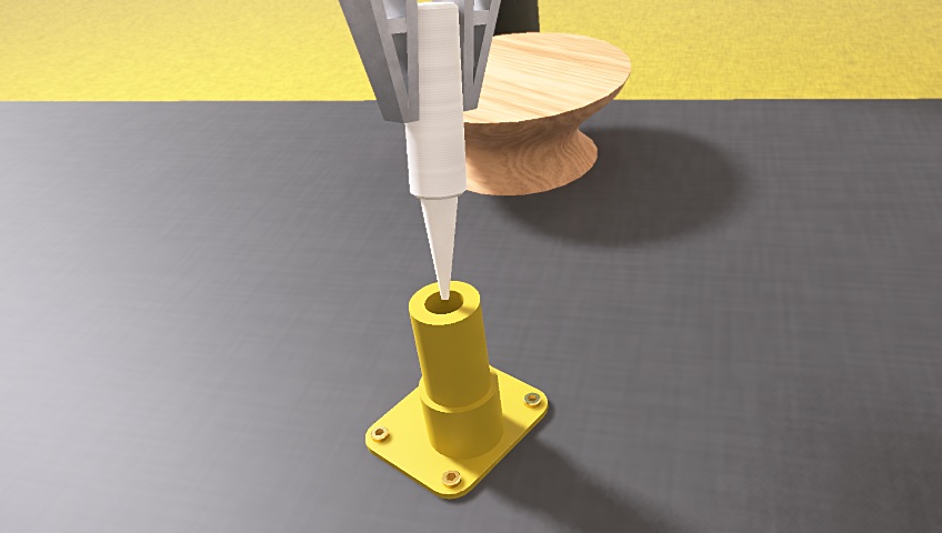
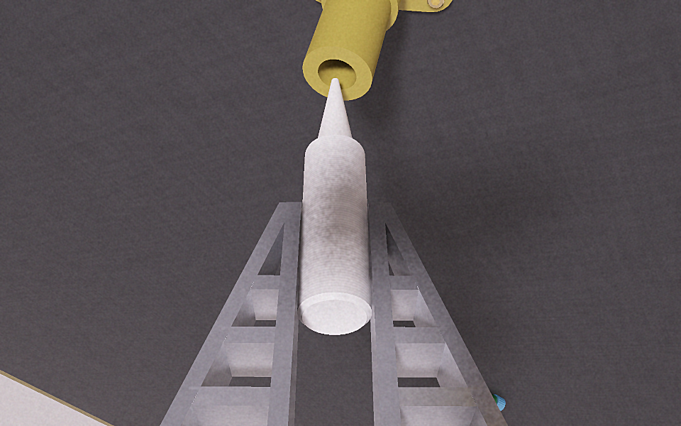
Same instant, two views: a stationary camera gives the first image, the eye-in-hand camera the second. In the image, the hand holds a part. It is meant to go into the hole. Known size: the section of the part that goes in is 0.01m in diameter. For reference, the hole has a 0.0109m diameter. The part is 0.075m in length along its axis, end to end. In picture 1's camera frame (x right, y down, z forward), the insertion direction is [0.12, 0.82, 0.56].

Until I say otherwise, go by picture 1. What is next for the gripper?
Swing the part's rear end 6° left and 14° toward the camera, pivoting on its tip. Shift the part 1 mm away from the camera. Then guide it straight in.
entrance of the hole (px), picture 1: [444, 302]
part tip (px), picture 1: [445, 298]
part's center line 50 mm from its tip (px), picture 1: [433, 111]
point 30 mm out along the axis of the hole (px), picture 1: [428, 206]
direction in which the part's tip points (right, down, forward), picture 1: [0.04, 0.94, 0.35]
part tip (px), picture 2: [335, 81]
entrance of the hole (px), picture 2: [337, 74]
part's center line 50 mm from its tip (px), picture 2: [334, 218]
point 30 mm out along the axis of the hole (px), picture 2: [310, 157]
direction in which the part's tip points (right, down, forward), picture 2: [0.00, -0.75, 0.67]
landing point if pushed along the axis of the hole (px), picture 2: [336, 76]
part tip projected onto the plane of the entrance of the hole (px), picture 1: [446, 303]
